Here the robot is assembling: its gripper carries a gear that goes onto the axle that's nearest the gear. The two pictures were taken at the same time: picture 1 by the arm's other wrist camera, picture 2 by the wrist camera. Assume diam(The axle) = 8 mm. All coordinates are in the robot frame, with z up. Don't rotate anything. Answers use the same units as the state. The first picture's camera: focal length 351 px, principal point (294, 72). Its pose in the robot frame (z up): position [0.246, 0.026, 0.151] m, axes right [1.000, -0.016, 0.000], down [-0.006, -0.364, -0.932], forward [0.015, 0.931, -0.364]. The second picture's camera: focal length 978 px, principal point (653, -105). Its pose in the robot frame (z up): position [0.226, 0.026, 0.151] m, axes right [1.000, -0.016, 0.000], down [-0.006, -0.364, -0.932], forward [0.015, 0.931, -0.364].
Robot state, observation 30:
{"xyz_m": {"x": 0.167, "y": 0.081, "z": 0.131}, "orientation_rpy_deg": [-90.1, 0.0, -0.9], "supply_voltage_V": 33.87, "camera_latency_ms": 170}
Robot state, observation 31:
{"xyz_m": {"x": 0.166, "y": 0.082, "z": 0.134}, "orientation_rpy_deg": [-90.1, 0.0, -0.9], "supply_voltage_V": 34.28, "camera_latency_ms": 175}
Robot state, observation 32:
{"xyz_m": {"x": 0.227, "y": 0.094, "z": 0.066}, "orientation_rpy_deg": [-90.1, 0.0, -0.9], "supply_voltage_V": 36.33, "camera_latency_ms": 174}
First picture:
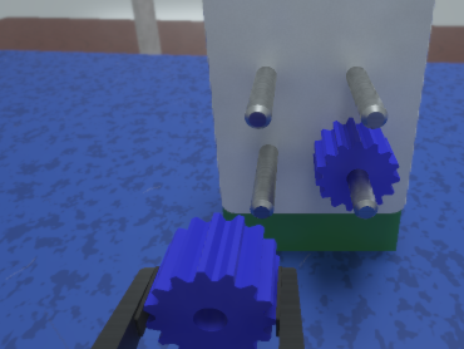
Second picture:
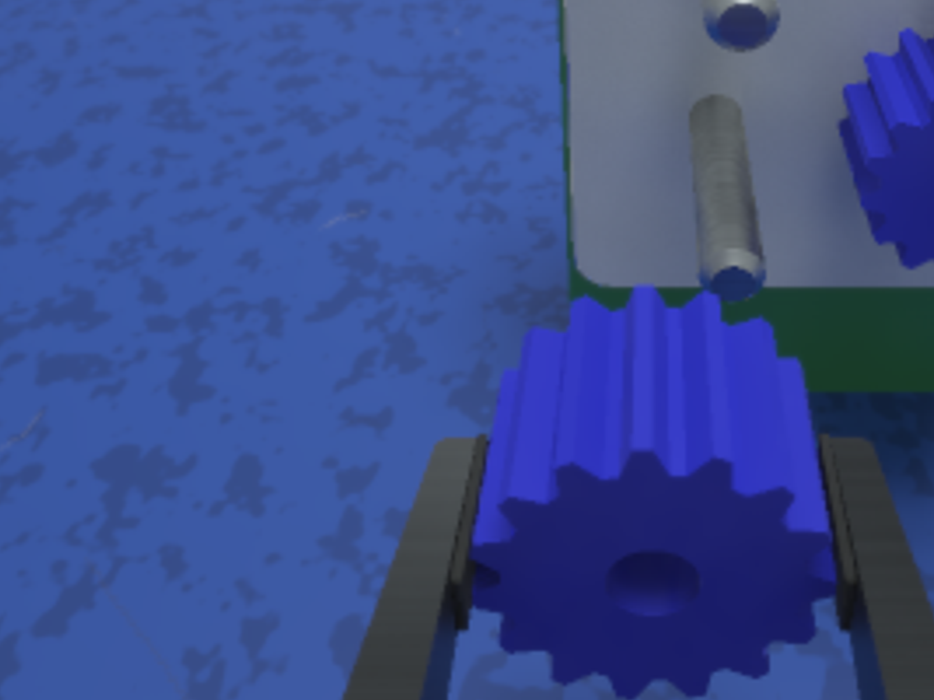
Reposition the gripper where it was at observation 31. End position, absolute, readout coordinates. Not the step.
{"x": 0.166, "y": 0.082, "z": 0.134}

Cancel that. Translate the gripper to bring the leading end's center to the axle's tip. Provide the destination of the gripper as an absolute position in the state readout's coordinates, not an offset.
{"x": 0.237, "y": 0.109, "z": 0.067}
